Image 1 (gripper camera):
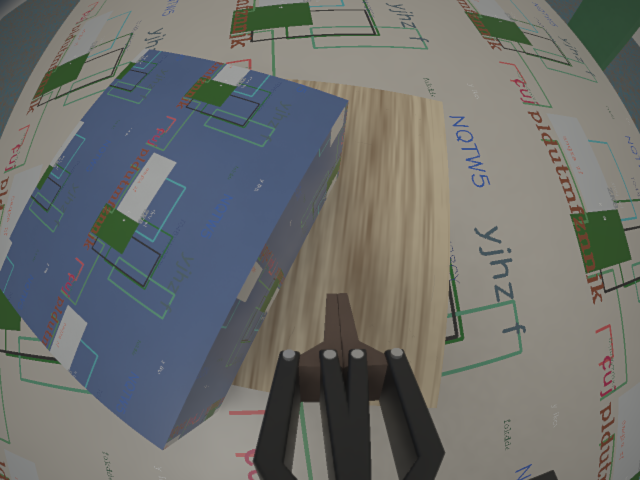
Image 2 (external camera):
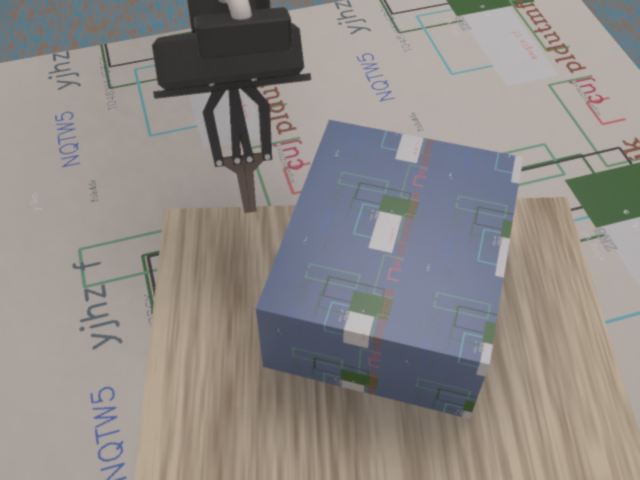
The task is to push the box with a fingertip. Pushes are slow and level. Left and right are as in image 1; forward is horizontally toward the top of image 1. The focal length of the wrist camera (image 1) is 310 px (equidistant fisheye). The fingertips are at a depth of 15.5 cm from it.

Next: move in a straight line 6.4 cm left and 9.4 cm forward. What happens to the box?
It slides, and turns counterclockwise by about 15° (seen from above).

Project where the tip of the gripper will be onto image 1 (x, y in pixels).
(231, 154)

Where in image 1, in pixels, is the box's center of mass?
(161, 220)
